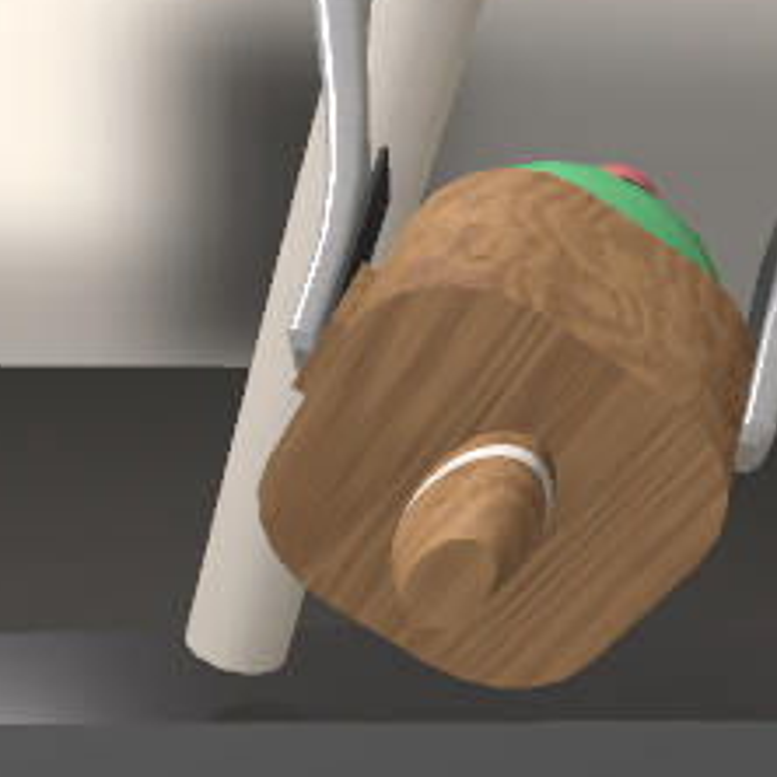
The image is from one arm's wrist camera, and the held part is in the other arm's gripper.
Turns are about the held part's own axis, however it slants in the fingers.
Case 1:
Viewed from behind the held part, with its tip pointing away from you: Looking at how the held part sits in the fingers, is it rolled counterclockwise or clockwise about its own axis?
Counterclockwise
